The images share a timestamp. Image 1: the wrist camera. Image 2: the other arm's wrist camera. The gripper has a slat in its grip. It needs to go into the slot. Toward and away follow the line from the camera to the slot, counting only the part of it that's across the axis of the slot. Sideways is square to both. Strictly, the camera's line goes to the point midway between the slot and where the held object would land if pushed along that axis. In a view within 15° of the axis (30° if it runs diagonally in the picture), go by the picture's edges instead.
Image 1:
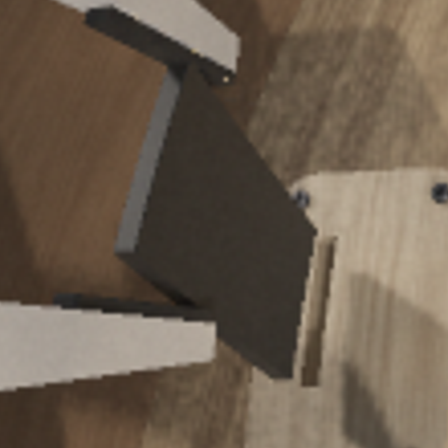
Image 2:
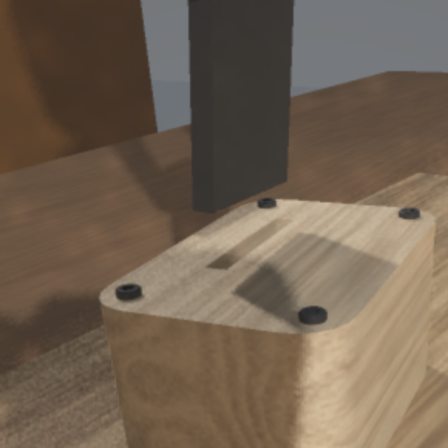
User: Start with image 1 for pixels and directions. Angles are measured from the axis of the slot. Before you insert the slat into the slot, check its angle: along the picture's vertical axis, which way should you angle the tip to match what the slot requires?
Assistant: Up
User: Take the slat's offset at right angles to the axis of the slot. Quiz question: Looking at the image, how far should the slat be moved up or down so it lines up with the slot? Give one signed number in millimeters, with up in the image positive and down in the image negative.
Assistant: +1.5 mm
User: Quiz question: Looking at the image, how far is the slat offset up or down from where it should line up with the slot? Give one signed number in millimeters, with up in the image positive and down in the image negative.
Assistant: -1.5 mm
